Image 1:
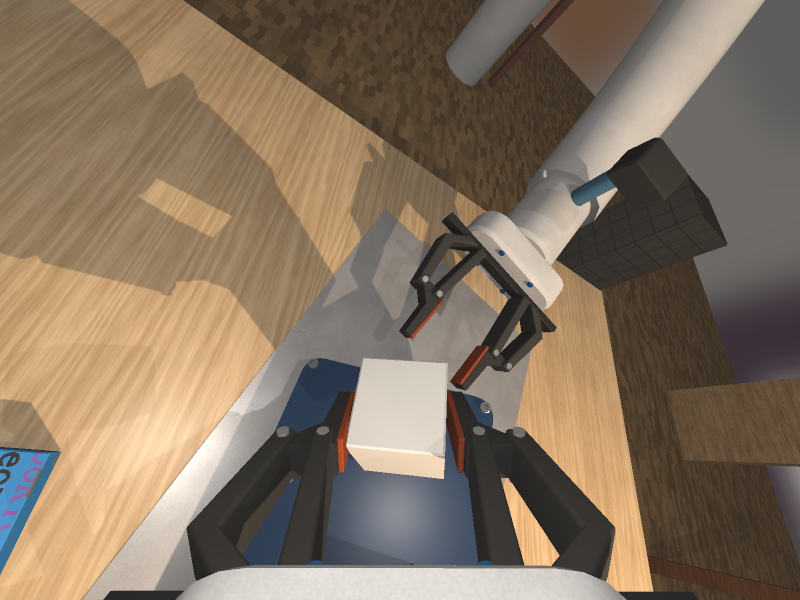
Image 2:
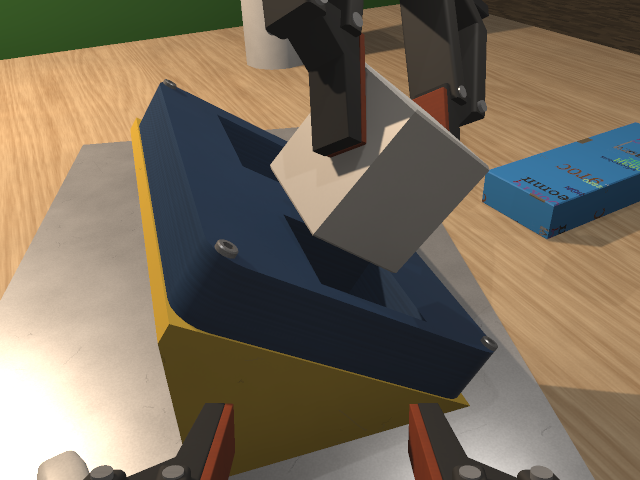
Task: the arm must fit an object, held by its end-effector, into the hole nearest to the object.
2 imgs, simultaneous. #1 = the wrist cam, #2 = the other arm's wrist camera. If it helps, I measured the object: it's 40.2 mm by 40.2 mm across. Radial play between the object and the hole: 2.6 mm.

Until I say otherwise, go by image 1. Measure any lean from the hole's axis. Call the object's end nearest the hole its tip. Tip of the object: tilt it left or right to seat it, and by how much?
Left by 5.1°
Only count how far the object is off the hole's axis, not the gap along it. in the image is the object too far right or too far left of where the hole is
too far right
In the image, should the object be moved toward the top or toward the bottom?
Top
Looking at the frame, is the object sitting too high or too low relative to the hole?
Too low
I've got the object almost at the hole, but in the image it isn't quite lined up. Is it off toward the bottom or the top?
bottom
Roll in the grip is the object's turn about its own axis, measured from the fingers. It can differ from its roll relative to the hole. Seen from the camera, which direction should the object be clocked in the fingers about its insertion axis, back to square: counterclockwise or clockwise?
counterclockwise
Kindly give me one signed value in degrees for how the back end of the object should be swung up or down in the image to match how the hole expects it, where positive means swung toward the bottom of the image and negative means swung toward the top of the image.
+4.5°
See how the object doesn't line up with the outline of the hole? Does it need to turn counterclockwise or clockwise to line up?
clockwise
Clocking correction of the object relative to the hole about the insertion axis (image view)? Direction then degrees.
CW 8.3 deg
